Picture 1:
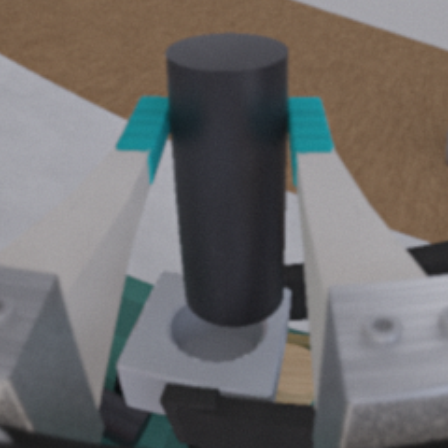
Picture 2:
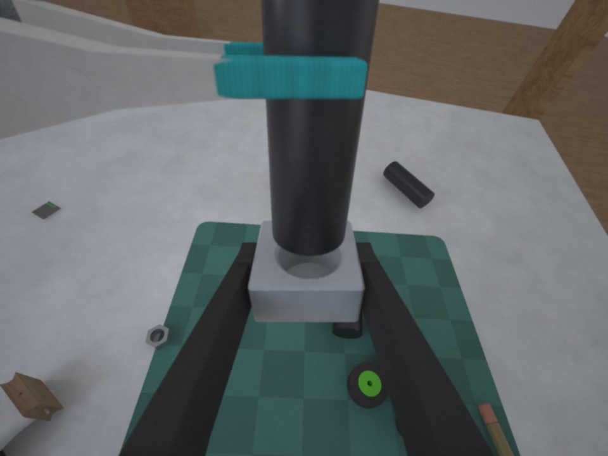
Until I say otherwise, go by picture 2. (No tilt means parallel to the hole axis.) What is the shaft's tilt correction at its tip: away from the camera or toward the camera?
The tip needs 2° away from the camera.

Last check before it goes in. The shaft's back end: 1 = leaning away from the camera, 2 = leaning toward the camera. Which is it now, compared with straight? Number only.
1

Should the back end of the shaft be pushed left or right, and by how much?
Left, 2°

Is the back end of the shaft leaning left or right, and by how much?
Right, 2°

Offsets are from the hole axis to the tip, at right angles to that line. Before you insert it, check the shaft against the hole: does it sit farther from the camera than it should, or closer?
Closer
